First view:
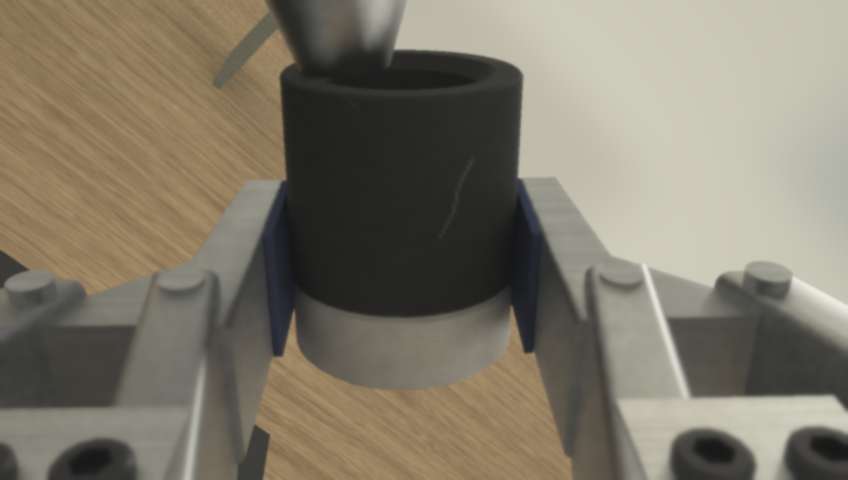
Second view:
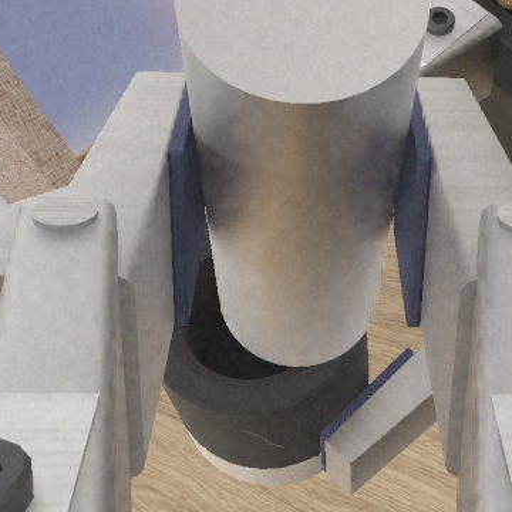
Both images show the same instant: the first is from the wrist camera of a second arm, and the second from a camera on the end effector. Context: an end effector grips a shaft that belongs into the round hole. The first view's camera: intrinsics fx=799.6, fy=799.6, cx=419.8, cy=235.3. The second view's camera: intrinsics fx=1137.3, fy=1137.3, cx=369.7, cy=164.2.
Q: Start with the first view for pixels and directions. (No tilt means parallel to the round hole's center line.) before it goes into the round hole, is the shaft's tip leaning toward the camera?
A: no

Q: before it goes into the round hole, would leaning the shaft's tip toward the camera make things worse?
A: no

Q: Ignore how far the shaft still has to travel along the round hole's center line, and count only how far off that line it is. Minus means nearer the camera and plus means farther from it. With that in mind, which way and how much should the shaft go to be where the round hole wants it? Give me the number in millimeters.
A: +2.0 mm

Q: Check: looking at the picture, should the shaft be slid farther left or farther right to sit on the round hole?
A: Farther right

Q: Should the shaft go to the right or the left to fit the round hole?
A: It should go to the right.

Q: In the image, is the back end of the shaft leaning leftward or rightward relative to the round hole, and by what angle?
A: Leftward, 4.0°

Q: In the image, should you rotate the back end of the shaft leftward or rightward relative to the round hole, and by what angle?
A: Rightward, 4.0°

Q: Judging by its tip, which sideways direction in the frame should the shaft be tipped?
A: Left
